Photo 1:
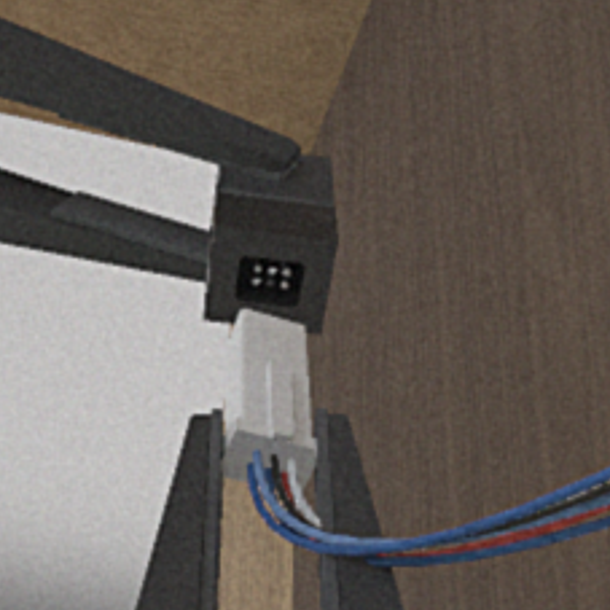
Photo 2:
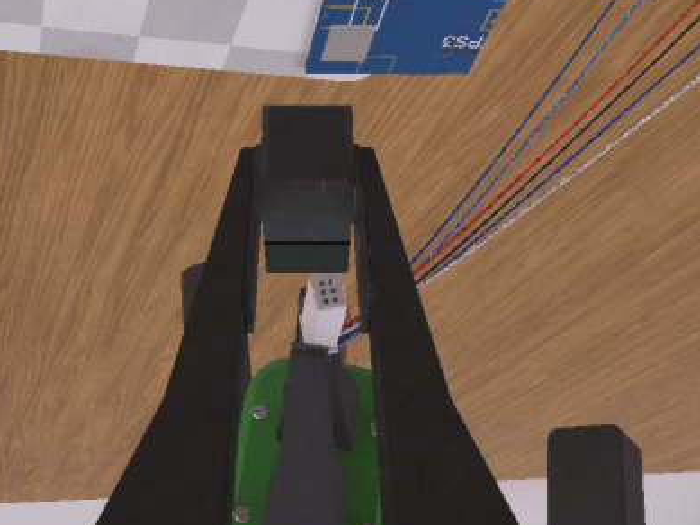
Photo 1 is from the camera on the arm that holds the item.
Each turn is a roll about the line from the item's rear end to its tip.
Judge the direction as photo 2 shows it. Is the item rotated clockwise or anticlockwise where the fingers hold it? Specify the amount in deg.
Anticlockwise, 20 degrees

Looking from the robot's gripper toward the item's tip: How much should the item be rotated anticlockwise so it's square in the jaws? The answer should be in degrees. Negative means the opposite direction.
20

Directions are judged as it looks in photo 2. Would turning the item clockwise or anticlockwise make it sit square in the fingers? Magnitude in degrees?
Clockwise, 20 degrees

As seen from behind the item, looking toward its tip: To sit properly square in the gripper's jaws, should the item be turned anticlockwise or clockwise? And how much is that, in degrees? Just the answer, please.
Anticlockwise, 20 degrees

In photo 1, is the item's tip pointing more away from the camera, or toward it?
Away
